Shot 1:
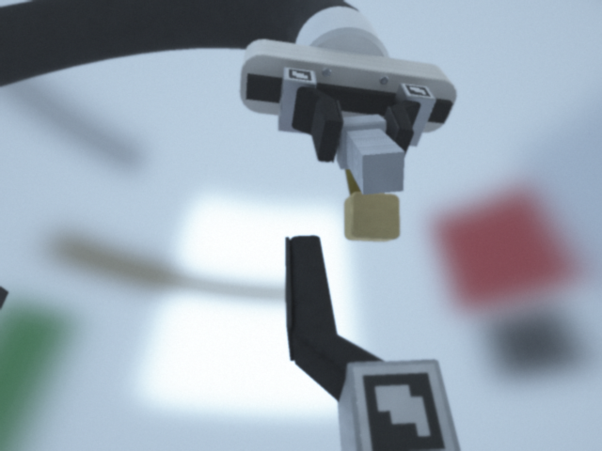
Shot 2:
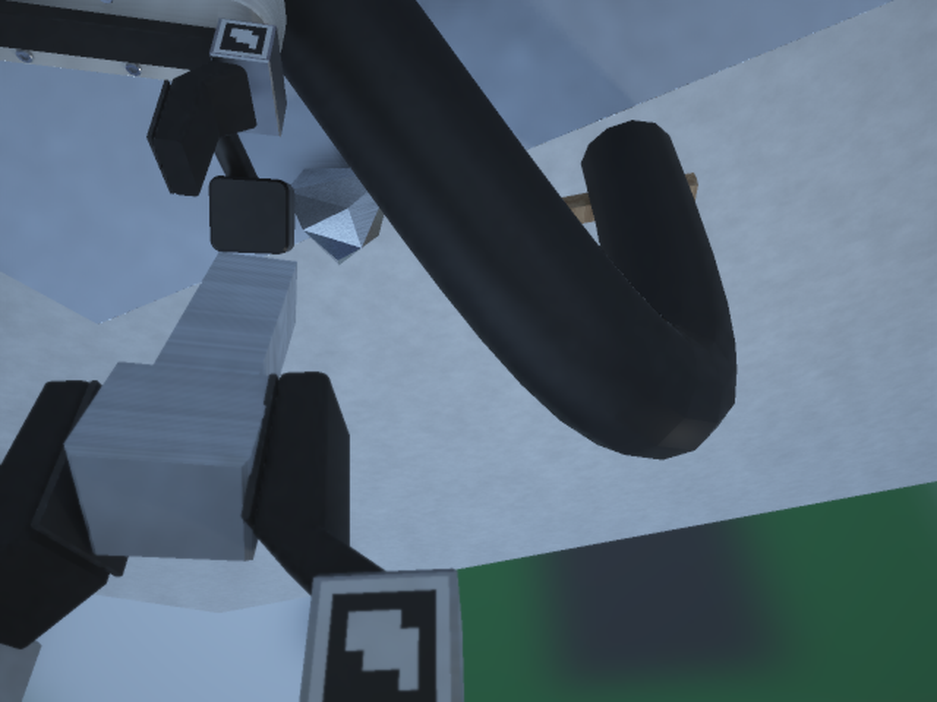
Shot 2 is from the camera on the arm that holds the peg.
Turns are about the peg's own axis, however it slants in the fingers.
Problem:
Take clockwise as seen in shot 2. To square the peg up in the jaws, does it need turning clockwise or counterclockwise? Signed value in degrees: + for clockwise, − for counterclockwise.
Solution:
-12
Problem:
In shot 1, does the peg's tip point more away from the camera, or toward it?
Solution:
toward
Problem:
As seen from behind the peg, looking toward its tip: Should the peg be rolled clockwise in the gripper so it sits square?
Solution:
no
